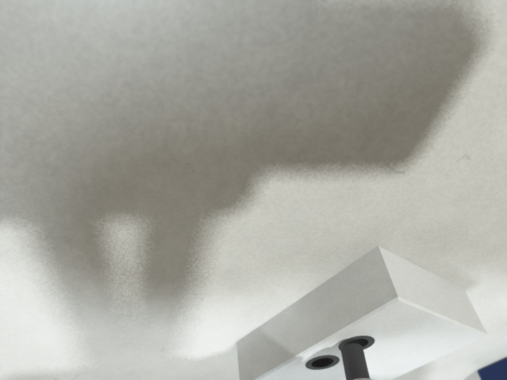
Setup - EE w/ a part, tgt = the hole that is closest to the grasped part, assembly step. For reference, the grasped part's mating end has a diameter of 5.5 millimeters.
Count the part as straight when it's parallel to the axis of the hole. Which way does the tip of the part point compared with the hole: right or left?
Right

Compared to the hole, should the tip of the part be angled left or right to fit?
Left.

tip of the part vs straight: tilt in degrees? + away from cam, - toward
+11°

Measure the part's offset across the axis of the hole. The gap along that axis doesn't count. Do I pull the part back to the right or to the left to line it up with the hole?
right

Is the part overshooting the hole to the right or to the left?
left

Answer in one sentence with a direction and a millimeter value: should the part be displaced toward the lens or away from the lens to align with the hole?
It should be displaced 3.0 mm away from the lens.

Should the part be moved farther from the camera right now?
Yes
